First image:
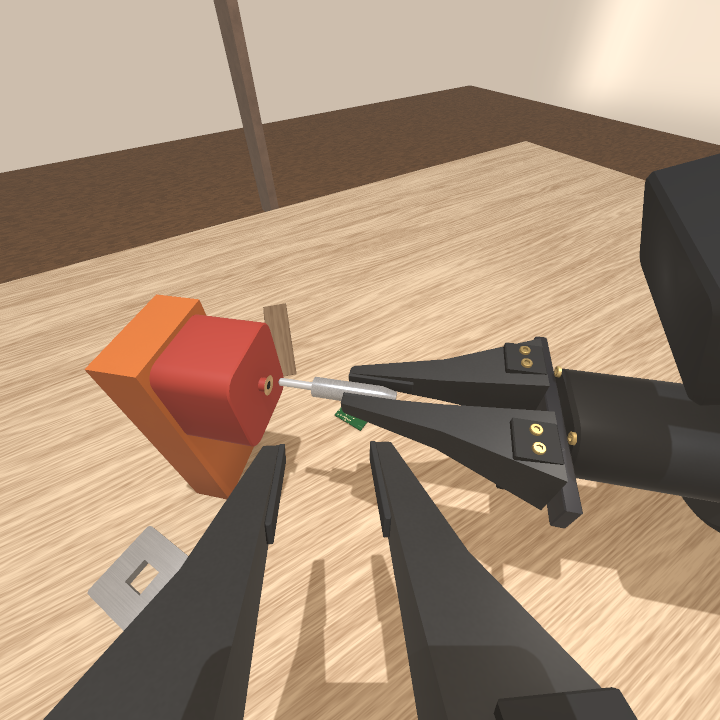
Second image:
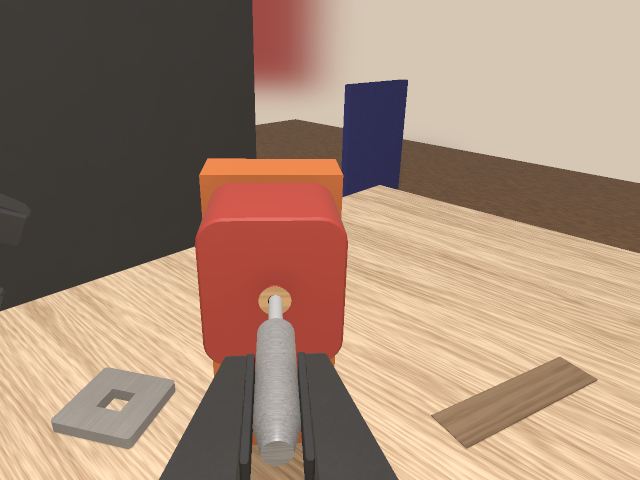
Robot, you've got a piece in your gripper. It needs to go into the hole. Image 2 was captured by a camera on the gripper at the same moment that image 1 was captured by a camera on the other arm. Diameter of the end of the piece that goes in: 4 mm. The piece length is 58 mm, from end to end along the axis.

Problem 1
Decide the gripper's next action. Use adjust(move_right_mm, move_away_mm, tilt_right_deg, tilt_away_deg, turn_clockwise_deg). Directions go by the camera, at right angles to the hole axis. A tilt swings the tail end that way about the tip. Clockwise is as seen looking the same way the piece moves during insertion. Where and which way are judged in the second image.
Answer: adjust(-0.2, 4.3, 0, 0, 0)
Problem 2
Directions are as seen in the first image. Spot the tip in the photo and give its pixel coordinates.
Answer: [279, 381]
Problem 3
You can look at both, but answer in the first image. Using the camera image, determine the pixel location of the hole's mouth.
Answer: [268, 385]
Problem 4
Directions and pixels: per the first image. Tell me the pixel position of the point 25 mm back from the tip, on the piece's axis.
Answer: [328, 388]
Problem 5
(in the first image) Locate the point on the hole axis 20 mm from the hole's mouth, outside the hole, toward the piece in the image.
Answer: [306, 390]
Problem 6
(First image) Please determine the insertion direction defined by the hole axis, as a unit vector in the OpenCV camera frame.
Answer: [-0.98, -0.13, 0.16]
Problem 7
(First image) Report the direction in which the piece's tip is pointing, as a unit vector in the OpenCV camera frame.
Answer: [-0.98, -0.13, 0.16]
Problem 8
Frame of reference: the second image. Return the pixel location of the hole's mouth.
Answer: [274, 301]
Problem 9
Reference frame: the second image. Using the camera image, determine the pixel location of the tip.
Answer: [275, 299]
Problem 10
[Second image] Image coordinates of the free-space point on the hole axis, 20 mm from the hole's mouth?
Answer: [275, 337]
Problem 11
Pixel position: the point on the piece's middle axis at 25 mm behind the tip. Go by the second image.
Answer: [276, 349]
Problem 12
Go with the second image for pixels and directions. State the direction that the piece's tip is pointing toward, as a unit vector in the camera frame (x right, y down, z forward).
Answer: [-0.09, -0.39, 0.91]
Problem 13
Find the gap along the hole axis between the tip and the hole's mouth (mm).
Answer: 6.8
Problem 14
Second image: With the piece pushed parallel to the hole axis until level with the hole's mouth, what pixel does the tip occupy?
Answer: [275, 288]
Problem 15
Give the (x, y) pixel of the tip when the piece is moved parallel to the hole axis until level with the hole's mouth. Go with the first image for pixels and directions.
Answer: [266, 379]
